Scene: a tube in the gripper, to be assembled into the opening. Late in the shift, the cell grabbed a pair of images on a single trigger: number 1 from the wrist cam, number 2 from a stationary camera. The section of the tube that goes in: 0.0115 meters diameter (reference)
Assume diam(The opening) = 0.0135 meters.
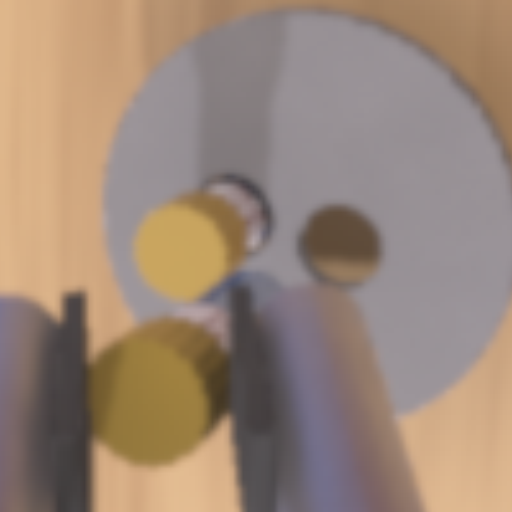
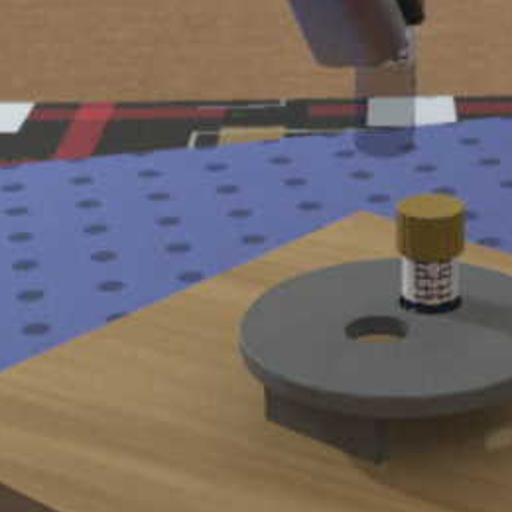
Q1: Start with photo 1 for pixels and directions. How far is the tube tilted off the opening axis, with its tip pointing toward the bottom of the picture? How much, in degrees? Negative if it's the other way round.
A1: 3

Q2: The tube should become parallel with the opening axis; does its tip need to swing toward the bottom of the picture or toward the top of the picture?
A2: up

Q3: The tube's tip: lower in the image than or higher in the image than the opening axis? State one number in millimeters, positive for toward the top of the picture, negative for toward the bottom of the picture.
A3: 2.2

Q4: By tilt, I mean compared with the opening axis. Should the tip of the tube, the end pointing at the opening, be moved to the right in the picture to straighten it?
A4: Yes
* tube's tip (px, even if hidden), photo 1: [253, 312]
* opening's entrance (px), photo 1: [339, 247]
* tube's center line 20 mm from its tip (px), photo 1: [201, 355]
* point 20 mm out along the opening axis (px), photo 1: [300, 285]
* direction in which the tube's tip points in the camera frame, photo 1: [0.30, -0.04, 0.95]
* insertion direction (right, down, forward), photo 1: [0.33, -0.09, 0.94]
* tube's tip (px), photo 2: [384, 148]
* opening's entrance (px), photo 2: [377, 329]
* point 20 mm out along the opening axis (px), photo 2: [375, 239]
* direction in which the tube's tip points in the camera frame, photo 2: [-0.02, 0.91, 0.41]
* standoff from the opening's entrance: 39.5 mm
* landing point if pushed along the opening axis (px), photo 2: [386, 331]
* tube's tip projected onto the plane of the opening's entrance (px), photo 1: [338, 233]
